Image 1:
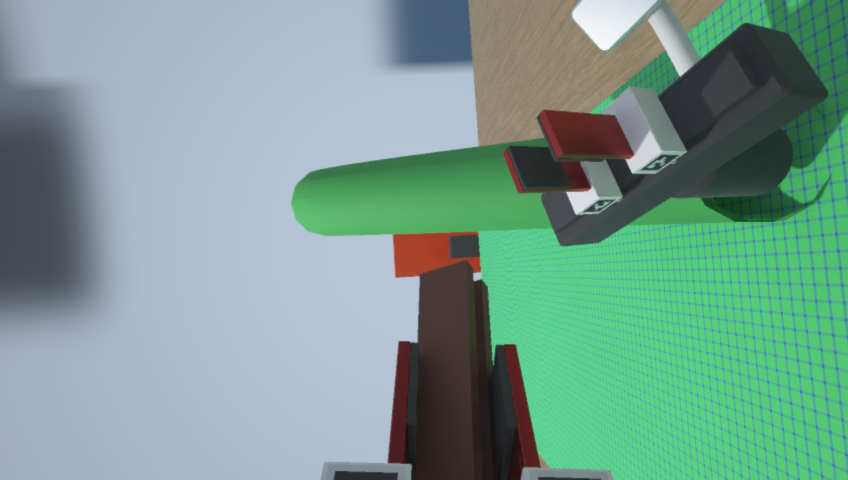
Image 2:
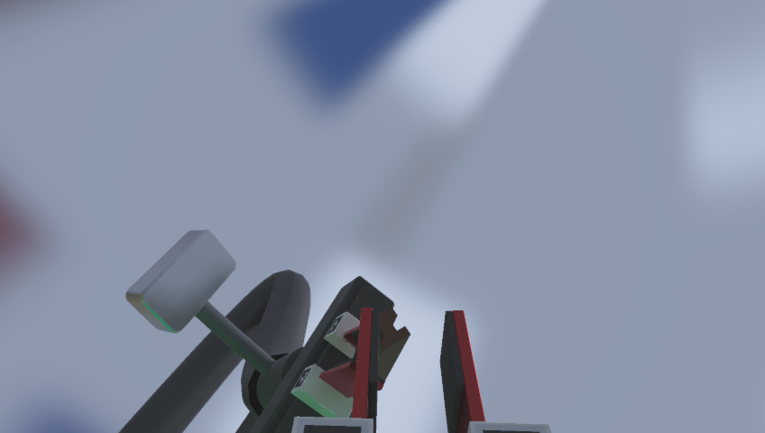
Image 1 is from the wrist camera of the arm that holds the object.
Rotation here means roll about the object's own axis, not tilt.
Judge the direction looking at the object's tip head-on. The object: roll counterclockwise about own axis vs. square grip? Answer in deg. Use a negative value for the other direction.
-30
